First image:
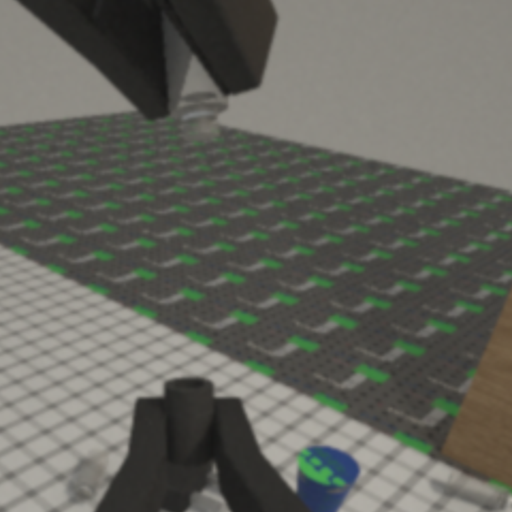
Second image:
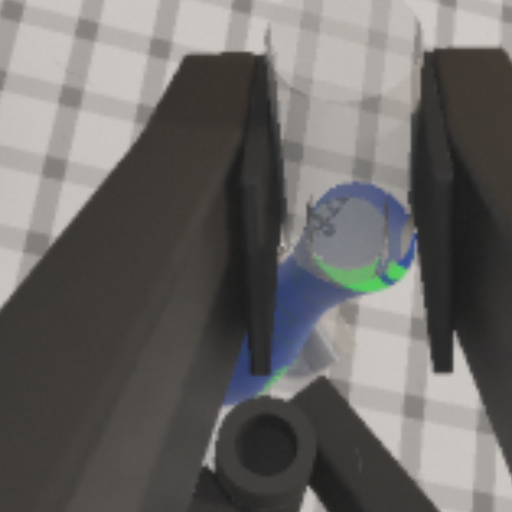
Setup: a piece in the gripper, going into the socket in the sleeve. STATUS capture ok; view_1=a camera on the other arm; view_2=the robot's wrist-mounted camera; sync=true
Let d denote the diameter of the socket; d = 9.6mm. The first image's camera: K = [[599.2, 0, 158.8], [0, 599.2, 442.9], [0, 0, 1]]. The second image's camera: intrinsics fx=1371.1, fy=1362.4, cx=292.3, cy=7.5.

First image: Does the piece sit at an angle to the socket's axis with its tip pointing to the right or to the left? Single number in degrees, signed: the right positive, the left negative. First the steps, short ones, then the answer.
Tip at (201,137)
10 mm back along its center line: (198,91)
If it were straight, that would be at (201,90)
The difference has a component of 3.0 px to the left
At about 4.14 px/mm, that's 3.0 / 4.14 = 0.7 mm
Its tail end leans asin(0.7 / 10) = 4° that way, so its tip points to the right
=> 4
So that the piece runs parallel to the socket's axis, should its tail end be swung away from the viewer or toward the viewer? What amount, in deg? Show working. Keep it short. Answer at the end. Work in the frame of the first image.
If it were straight, the piece would be seen about 95° from end-on
It's seen about 101° from end-on
Its tail end leans 101 - 95 = 6° away from the viewer, so its tip points toward the viewer
=> 6° toward
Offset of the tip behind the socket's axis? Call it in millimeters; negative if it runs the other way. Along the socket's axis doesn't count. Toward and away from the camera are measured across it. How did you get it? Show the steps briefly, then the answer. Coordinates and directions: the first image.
The first image: tip at (201,137), socket at (188,383)
The second image: tip at (348,252), socket at (266,444)
Let g be the gap along the axis, d the offset away from the first image's camera, and s the offset to the right in the first image
s ≈ 3.6 mm
In the first image it looks 60.7 mm out along the axis: 0.96 g + 0.29 d = 60.7
In the second image it looks 5.1 mm across the axis (right is positive): -0.71 d + 0.7 s = 5.1
Solving: g = 64.3 mm, d = -3.6 mm
=> -3.6
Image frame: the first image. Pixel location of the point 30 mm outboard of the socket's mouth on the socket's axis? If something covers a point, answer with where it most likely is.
(187,278)
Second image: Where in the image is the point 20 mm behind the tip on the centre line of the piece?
(346,153)
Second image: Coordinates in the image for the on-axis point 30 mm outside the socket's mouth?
(281,365)
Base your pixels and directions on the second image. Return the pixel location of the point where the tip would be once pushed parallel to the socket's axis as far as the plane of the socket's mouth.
(299,450)
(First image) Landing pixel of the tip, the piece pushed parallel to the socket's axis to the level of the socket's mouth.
(201,387)
